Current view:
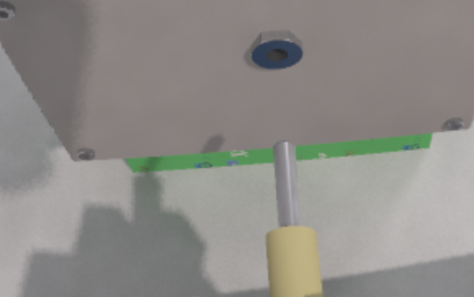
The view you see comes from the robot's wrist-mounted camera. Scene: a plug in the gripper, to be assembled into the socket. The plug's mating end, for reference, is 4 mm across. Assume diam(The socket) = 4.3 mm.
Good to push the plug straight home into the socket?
Yes. It's lined up and straight, so push it straight in.
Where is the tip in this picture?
x=283, y=144
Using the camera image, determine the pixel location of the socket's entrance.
x=277, y=55
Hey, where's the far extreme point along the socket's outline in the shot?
x=277, y=61
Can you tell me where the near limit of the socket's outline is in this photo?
x=276, y=48
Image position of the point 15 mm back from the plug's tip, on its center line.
x=289, y=219
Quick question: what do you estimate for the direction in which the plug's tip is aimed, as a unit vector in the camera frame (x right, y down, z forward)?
[-0.11, -0.80, 0.59]
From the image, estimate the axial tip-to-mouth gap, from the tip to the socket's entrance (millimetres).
20
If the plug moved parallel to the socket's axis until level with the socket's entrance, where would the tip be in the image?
x=277, y=55
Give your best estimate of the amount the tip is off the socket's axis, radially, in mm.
0
